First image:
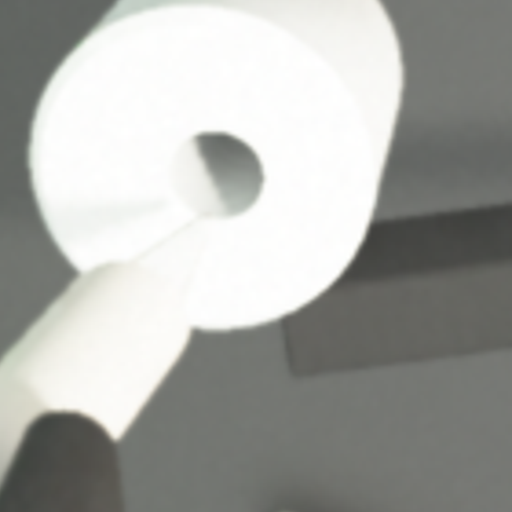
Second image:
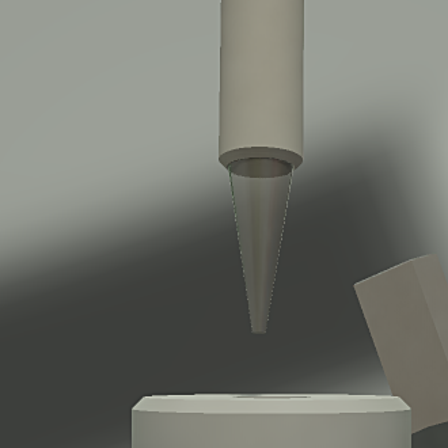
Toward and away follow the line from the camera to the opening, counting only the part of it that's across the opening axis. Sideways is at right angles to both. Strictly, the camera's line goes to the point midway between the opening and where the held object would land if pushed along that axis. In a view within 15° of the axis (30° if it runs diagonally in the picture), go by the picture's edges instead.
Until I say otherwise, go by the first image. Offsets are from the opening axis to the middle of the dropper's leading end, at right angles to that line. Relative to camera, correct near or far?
Near
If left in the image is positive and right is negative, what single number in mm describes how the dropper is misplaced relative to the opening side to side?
-1 mm
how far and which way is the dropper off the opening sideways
1 mm right
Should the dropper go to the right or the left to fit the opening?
It should go to the left.
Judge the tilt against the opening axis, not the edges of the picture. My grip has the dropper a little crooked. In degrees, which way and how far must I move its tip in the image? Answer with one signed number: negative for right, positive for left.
6°
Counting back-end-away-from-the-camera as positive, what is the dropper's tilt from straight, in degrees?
4 degrees
